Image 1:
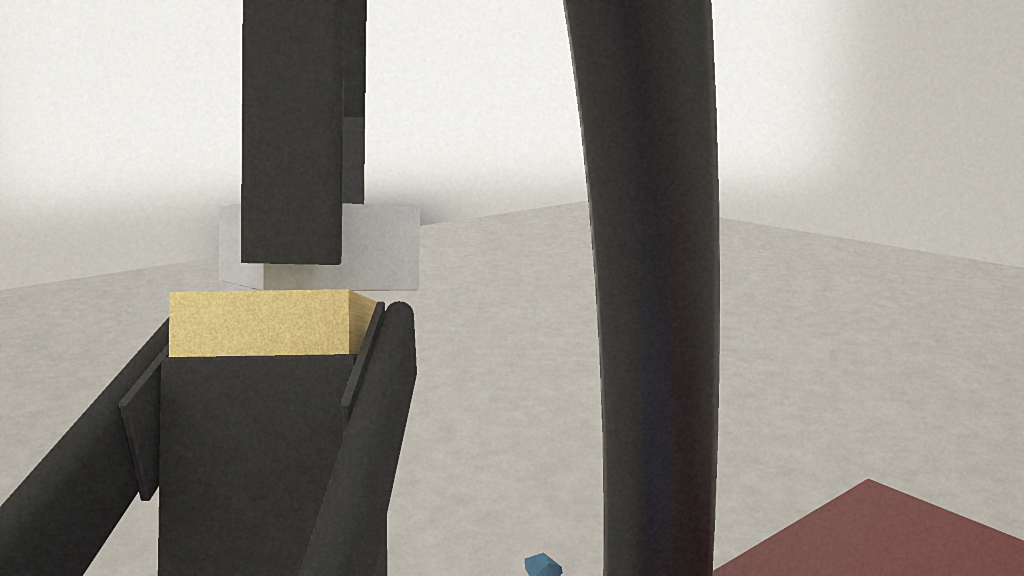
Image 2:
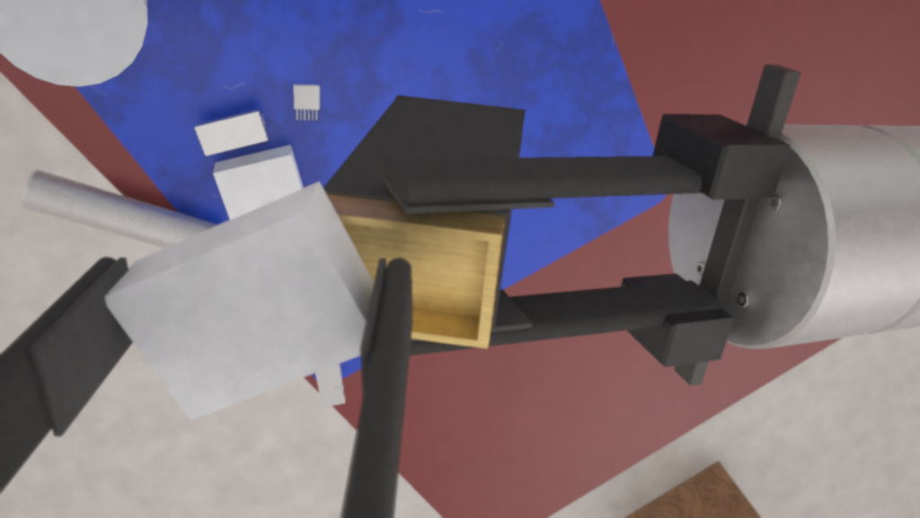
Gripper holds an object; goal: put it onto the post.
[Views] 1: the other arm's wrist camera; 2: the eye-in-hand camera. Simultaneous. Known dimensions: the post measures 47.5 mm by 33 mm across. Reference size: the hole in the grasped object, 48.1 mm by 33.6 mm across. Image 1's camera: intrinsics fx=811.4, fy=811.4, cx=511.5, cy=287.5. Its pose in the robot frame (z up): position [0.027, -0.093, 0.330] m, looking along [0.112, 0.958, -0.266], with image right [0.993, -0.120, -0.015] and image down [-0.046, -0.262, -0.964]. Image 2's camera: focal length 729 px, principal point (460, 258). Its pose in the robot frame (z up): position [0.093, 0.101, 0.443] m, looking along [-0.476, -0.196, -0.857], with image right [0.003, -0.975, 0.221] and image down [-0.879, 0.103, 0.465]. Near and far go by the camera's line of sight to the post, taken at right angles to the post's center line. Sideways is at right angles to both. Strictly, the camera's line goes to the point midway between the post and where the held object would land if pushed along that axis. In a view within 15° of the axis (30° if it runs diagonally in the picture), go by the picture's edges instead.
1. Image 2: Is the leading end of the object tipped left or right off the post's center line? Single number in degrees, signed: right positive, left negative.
-5.7
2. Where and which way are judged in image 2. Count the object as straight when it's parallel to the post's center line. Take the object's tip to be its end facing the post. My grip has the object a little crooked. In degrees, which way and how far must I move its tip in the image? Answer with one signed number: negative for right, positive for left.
-5.7°
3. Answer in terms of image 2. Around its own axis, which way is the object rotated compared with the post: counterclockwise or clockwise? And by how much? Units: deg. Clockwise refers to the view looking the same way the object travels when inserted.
counterclockwise, 28.4 degrees
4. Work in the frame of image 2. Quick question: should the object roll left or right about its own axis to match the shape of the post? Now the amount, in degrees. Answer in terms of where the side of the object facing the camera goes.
right, 28.4 degrees
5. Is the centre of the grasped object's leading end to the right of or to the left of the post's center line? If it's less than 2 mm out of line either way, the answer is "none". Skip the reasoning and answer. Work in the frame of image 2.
left
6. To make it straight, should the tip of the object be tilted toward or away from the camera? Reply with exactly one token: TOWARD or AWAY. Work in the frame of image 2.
TOWARD
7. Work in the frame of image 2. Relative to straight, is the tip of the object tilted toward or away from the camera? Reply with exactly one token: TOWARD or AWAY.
AWAY
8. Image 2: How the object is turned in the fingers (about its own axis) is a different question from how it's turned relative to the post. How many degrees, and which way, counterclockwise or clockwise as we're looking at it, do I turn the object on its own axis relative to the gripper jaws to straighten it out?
24.0 degrees clockwise
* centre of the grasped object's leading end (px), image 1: (312, 285)
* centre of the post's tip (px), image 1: (290, 298)
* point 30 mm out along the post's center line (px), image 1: (290, 161)
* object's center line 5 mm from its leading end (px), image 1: (312, 265)
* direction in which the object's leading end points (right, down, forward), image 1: [-0.02, 1.00, 0.05]
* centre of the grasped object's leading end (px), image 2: (263, 283)
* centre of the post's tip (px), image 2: (402, 282)
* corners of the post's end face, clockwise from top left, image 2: (310, 211), (501, 235), (487, 348), (311, 324)
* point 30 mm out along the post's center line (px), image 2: (375, 346)
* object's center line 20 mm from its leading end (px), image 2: (243, 322)
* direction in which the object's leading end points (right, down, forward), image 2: [-0.01, -0.42, 0.91]
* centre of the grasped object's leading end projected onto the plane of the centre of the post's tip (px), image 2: (271, 273)
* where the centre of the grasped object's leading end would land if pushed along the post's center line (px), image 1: (312, 307)
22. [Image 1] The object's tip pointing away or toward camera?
away
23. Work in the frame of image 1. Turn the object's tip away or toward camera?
toward
